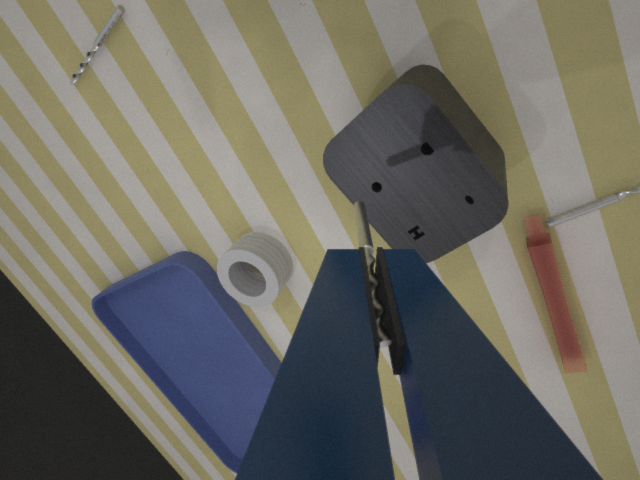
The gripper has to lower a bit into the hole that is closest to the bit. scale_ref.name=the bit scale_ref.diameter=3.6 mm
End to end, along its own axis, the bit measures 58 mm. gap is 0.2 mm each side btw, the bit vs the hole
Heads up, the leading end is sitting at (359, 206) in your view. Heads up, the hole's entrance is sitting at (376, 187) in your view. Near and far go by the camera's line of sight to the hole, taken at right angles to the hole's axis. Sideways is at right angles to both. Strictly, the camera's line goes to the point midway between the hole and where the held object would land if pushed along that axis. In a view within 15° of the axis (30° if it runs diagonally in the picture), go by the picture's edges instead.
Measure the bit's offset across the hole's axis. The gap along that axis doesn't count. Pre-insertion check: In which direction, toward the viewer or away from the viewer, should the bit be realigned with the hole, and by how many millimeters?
Away from the viewer, 2 mm
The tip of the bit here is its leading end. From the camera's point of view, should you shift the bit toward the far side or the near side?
The far side
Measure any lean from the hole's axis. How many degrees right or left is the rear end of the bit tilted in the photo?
18° right.
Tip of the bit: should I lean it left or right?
Right.
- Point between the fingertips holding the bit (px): (369, 260)
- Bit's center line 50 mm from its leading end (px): (378, 315)
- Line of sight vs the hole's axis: 26°
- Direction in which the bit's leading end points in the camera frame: [0.00, -0.52, 0.85]
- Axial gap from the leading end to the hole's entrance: 22 mm
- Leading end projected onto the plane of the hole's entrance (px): (375, 179)
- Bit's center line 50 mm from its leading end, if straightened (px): (297, 304)
